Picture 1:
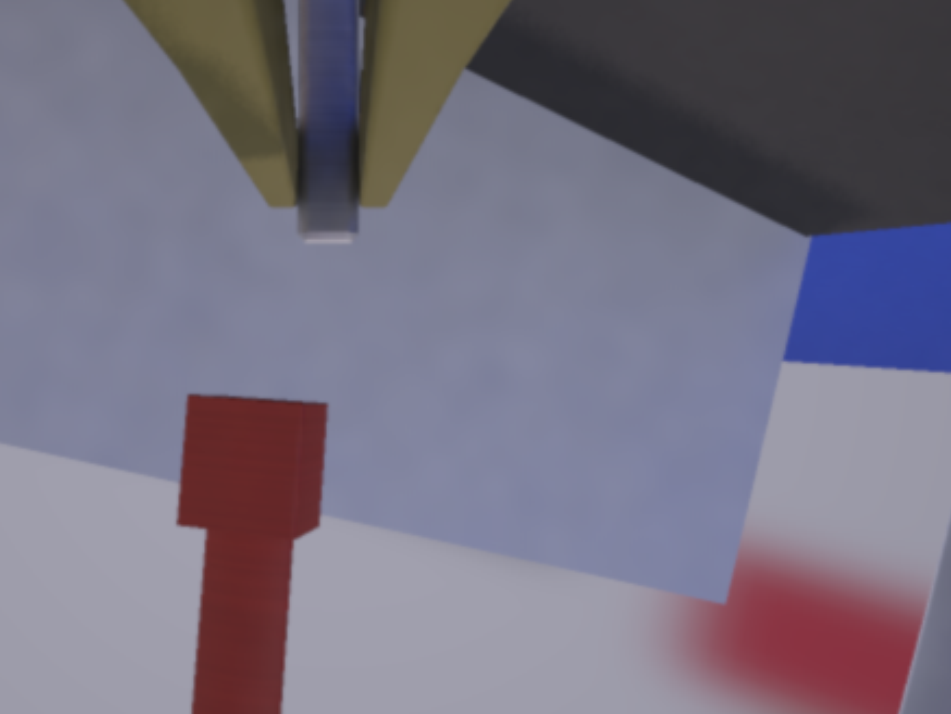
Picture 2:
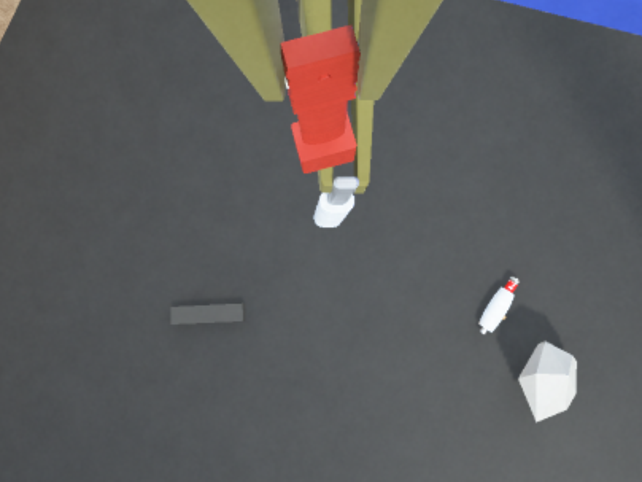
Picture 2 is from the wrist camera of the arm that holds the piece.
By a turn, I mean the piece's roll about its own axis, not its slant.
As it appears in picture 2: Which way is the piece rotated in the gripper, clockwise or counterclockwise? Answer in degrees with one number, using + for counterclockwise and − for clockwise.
15
